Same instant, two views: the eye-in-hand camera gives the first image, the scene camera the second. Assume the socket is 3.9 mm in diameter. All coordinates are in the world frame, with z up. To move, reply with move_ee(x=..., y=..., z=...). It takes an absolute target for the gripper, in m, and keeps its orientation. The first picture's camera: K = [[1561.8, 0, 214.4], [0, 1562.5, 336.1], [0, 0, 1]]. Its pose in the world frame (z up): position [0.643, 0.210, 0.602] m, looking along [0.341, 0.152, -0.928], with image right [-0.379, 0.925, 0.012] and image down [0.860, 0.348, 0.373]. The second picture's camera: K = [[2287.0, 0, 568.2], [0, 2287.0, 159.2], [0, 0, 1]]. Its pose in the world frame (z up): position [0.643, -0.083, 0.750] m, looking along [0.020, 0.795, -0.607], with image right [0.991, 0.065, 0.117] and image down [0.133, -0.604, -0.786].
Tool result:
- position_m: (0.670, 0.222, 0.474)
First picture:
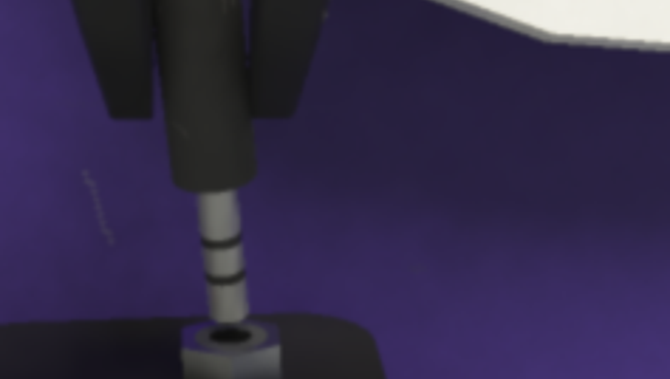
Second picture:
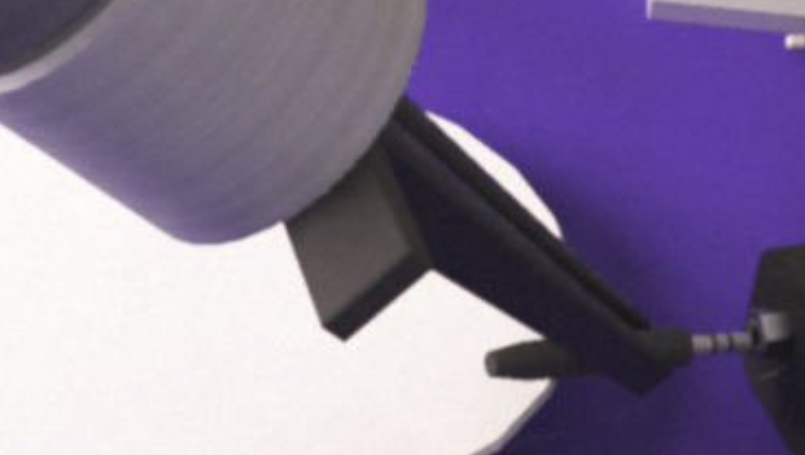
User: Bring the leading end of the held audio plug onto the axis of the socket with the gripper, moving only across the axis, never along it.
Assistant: move_ee(x=0.670, y=0.222, z=0.475)
